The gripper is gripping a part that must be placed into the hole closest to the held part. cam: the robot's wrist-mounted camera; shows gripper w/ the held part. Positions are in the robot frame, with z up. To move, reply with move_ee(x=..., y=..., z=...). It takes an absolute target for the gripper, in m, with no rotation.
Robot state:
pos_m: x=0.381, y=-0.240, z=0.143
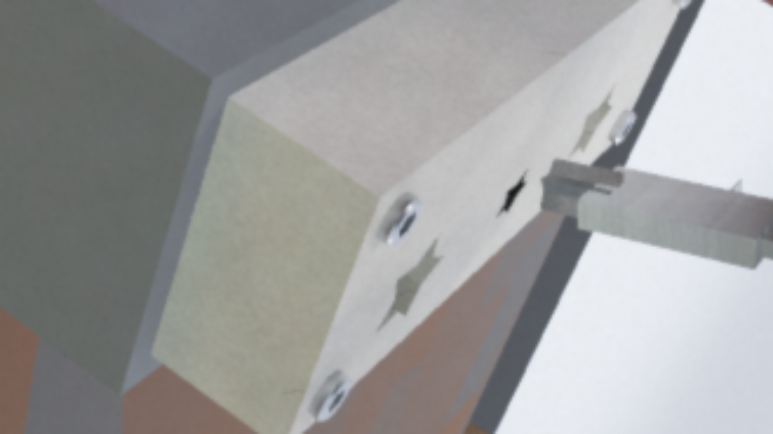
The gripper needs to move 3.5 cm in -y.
move_ee(x=0.381, y=-0.275, z=0.143)
